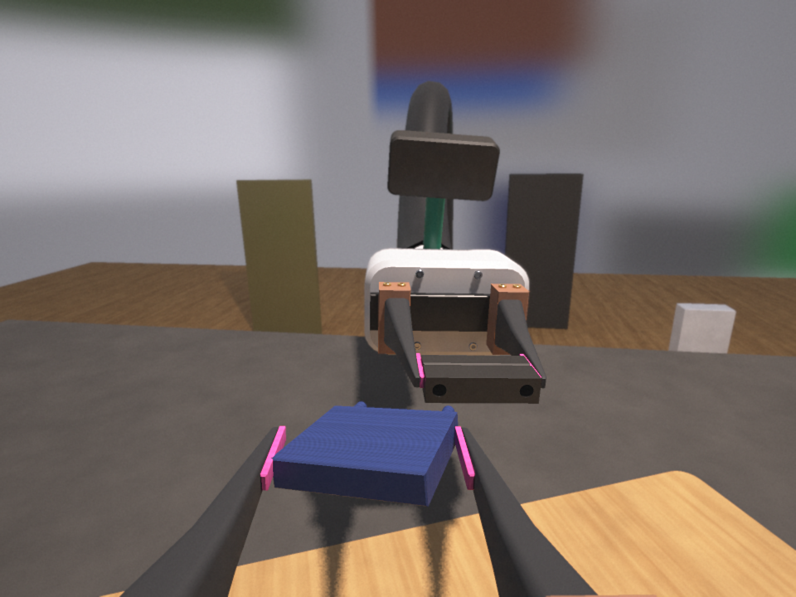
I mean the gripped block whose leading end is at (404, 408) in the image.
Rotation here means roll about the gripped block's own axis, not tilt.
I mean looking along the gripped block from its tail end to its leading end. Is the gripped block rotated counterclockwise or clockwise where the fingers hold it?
counterclockwise
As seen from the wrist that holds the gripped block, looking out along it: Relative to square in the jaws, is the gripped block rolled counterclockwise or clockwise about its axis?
counterclockwise
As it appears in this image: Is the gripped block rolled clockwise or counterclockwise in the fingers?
counterclockwise
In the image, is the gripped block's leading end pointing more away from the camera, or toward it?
away
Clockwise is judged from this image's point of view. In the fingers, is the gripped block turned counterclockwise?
yes
